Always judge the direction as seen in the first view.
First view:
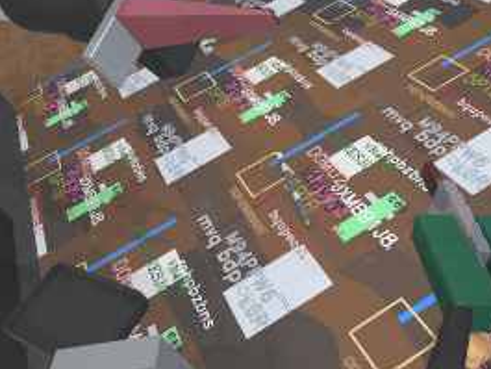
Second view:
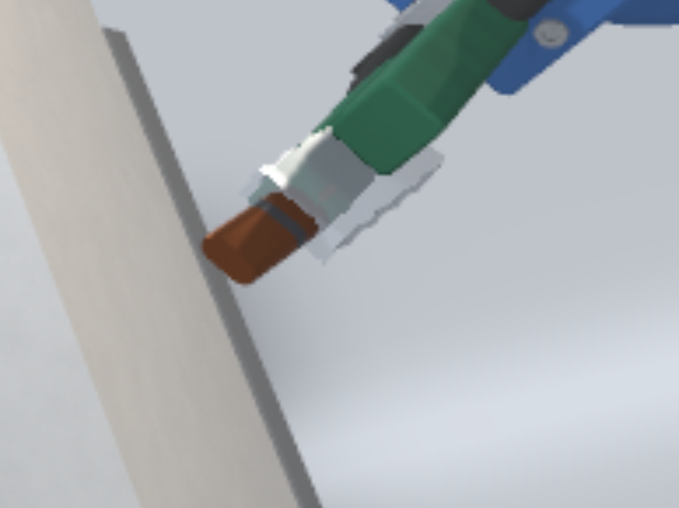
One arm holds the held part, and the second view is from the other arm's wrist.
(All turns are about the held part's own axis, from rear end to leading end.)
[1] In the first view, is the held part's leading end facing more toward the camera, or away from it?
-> away
